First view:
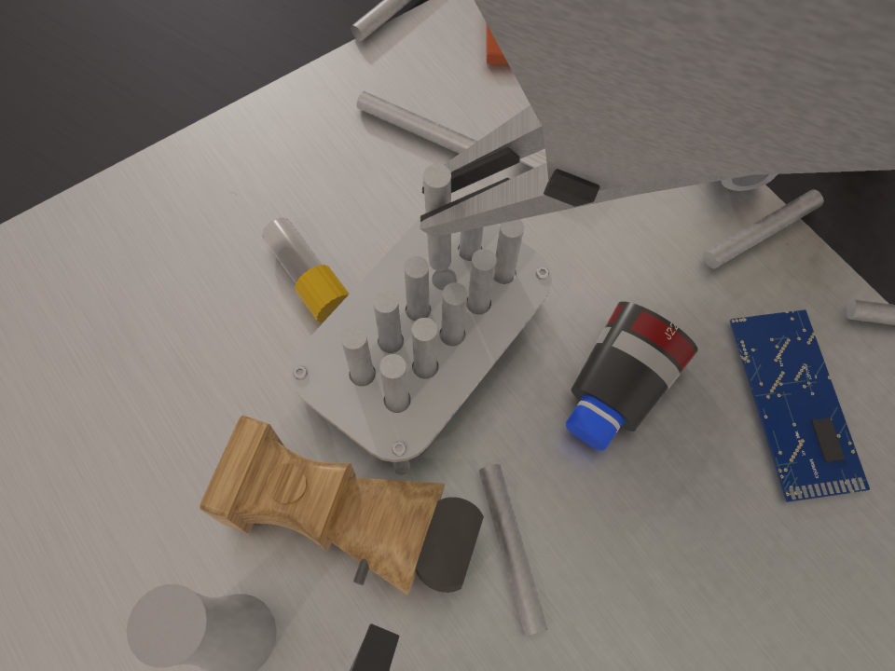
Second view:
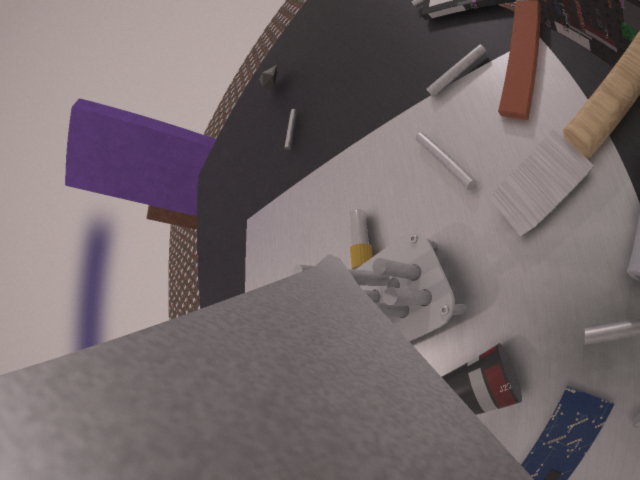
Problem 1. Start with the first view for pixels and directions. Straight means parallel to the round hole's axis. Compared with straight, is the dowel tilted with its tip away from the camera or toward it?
It's tilted with its tip away from the camera.
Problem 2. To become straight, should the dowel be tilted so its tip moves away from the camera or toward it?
It should be tilted so its tip moves toward the camera.
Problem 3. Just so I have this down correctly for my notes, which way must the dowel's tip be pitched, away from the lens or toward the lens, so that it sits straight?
Toward
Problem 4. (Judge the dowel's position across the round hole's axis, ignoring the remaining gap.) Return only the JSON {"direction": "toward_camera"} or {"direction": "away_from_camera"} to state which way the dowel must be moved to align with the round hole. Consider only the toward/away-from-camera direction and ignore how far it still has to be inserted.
{"direction": "toward_camera"}
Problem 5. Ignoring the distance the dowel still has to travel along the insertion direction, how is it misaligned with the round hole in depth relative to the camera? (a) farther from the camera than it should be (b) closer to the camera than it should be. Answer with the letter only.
a
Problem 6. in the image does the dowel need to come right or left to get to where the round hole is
right
